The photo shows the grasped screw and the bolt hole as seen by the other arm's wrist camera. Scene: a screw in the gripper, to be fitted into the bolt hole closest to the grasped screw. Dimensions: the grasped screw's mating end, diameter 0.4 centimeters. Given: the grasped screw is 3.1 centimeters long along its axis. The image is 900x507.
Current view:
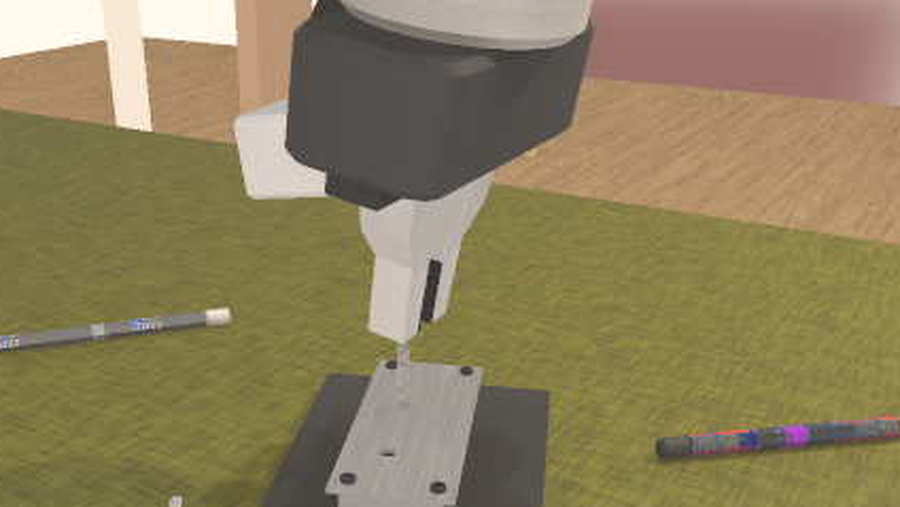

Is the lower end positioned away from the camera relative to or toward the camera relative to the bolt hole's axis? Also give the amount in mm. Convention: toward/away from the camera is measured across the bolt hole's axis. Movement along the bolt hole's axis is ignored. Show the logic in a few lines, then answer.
Lower end at [401, 395], bolt hole at [403, 406]
Gap along the axis ≈ 5.1 mm
Pushed straight in, it lands at [401, 409]
Its miss has a component of 3.4 px toward the camera
Scale that way ≈ 1.35 px/mm
Offset = 3.4 / 1.35 = 2.5 mm
=> 2.5 mm toward
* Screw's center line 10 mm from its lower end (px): [402, 367]
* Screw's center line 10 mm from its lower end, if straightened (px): [402, 368]
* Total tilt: 2 degrees
